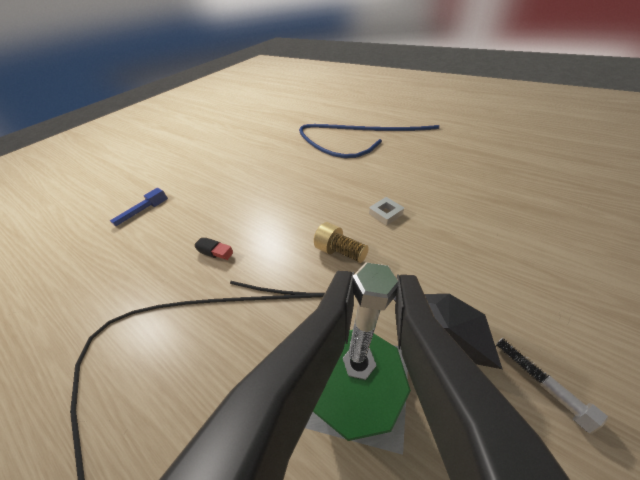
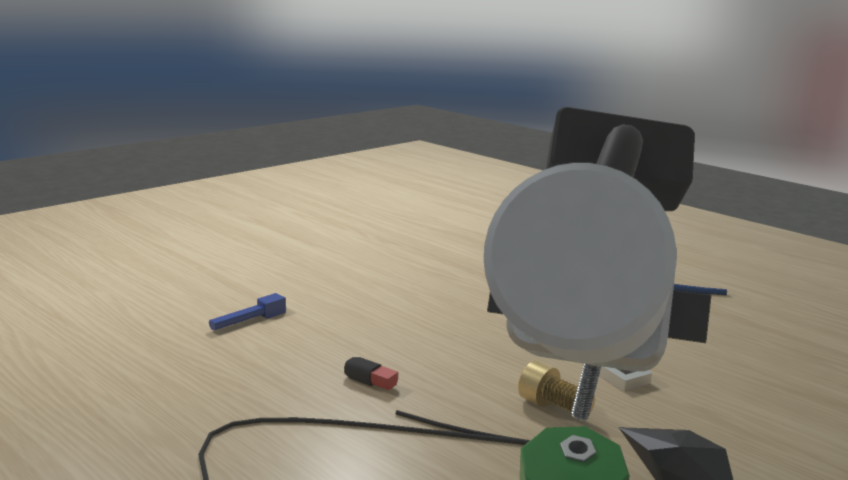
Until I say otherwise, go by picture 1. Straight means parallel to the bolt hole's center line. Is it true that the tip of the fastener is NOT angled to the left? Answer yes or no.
no
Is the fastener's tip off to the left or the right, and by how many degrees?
The left, 9°
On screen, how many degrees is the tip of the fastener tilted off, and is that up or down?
13°, down
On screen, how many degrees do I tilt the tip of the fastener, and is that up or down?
13°, up
